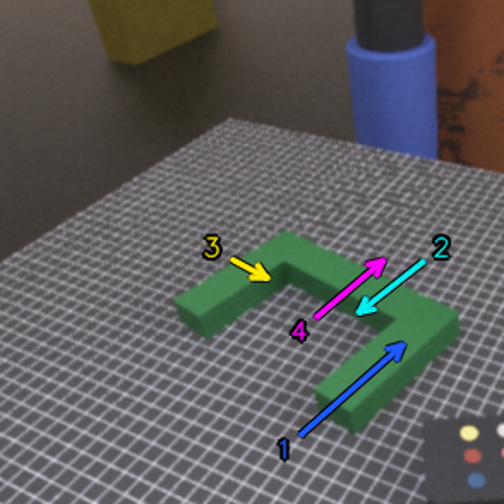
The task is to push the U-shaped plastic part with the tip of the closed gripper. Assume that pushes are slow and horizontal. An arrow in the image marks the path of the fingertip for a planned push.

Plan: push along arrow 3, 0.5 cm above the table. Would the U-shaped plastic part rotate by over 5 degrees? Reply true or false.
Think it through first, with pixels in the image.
The push goes from (232, 259) to (266, 278).
In the image, it goes mostly right.
The center of mass is at (328, 307). Projected to the push's height, it's at (329, 312).
The push's line passes through the center of mass.
Pushing right, through the center of mass, slides it with almost no turn.
Answer: false
